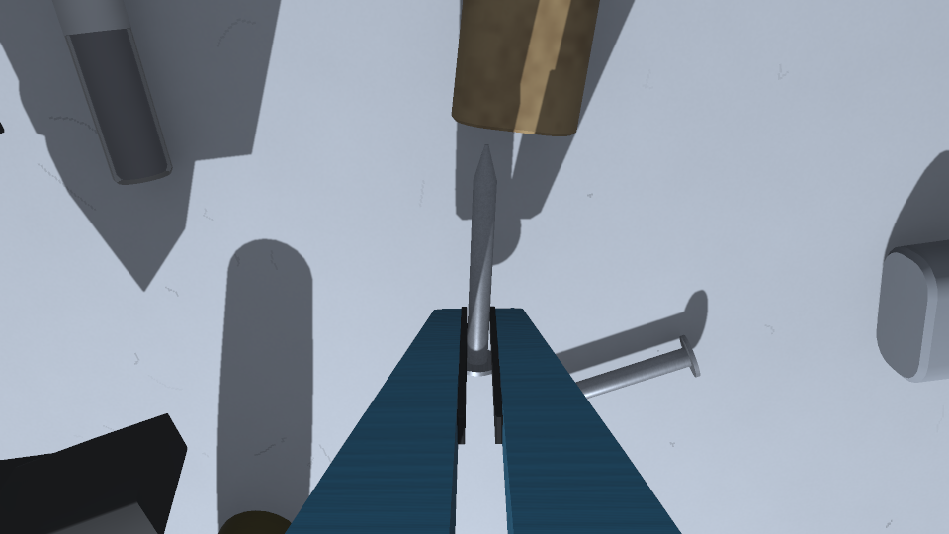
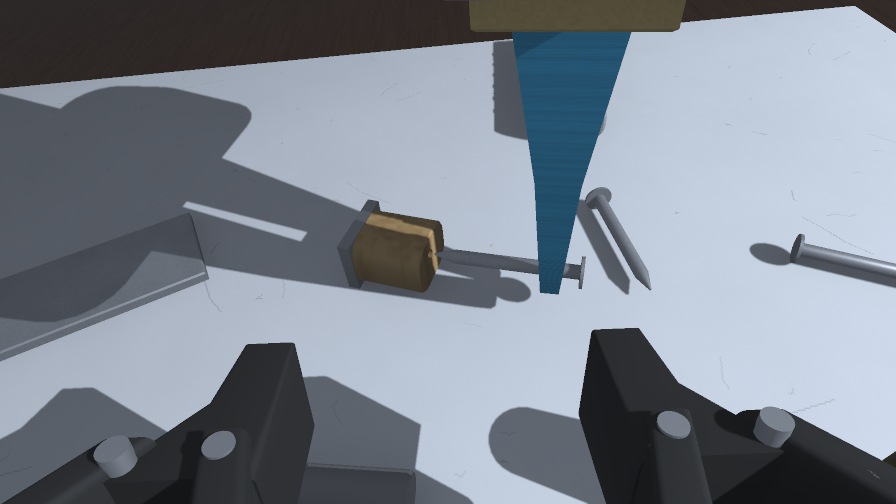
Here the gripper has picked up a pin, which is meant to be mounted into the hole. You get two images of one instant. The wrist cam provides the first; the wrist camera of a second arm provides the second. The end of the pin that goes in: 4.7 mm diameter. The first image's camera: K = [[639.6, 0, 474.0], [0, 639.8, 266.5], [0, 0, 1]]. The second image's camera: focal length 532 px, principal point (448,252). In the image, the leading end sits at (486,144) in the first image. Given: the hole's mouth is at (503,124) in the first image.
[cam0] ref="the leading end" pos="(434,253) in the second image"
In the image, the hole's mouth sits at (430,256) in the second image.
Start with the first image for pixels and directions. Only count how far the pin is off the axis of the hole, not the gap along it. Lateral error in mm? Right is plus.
-2.8 mm
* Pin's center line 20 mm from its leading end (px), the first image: (482,243)
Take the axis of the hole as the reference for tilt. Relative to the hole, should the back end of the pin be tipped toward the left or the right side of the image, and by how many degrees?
Toward the left side, 4.4 degrees
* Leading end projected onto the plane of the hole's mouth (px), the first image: (489,127)
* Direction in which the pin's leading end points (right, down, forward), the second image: [-0.97, -0.12, 0.22]
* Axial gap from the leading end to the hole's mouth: 3.3 mm
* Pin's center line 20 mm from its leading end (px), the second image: (494,261)
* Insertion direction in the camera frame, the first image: [0.12, -0.92, -0.38]
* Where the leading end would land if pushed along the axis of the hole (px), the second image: (425,252)
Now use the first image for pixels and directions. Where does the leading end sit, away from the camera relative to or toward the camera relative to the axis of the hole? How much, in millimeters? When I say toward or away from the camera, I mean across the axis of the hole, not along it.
5.4 mm toward
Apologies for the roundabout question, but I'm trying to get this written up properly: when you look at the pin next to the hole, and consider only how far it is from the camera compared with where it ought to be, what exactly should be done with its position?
Move it farther from the camera
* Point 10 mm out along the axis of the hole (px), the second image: (457,261)
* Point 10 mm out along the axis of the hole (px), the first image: (497,173)
